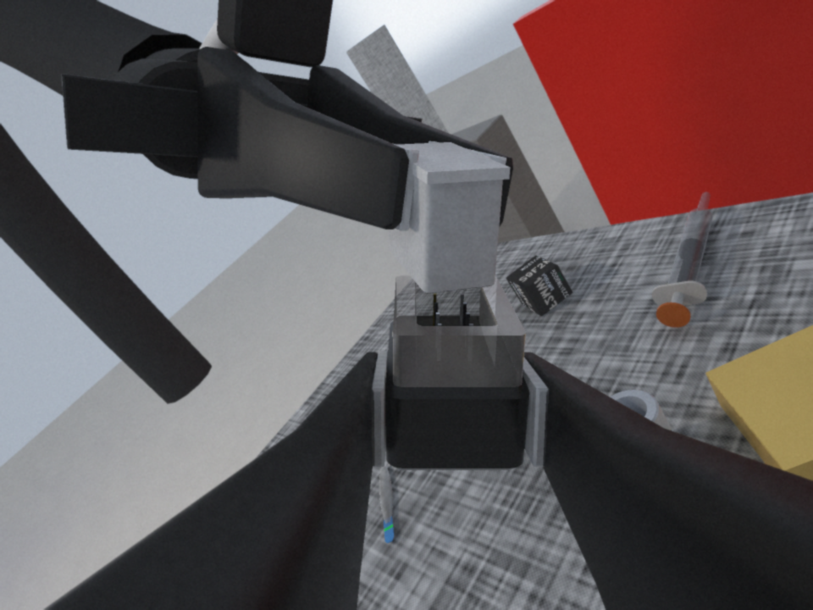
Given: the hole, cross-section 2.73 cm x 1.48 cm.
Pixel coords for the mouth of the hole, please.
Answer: (452, 301)

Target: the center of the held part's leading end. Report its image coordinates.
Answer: (437, 265)

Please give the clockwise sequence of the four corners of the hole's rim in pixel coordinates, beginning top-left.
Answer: (414, 281), (479, 281), (498, 326), (417, 326)

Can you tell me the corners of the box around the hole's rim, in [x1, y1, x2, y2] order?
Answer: [414, 281, 498, 326]

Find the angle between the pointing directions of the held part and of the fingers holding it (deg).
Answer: 90.3

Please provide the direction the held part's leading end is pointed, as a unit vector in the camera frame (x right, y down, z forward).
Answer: [-0.01, 0.91, 0.42]

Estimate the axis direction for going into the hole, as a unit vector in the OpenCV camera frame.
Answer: [0.00, 0.94, 0.34]

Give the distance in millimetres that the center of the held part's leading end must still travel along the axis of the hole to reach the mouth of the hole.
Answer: 6.1 mm

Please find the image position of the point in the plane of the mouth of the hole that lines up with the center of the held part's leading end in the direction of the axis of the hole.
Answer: (436, 293)

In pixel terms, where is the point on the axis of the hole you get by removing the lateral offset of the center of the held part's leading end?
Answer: (452, 272)

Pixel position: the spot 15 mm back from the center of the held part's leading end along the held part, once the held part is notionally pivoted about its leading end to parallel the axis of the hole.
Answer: (438, 192)

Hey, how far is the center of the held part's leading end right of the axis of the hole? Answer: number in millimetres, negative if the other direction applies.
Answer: -3.2

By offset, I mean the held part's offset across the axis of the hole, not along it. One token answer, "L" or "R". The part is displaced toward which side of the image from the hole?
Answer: L

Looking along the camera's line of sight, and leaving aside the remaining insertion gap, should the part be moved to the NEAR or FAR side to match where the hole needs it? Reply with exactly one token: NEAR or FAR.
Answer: NEAR

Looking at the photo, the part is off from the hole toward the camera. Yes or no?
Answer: No

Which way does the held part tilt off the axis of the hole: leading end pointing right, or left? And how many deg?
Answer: 0.7° left

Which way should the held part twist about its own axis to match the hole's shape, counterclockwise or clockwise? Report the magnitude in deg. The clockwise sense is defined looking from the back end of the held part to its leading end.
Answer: 16.8° clockwise

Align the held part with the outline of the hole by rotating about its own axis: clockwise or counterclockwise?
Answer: clockwise

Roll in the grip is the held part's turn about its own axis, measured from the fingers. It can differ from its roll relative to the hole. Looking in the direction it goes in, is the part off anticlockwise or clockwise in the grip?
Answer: clockwise

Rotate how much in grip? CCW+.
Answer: +15.2°

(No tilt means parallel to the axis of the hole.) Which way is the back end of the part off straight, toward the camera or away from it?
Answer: Toward the camera, by 5.3°.

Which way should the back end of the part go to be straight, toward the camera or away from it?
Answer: Away from the camera, by 5.3°.

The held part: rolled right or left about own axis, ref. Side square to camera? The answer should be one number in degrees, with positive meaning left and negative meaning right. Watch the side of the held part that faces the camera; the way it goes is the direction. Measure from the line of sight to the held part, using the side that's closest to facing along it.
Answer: -20.4
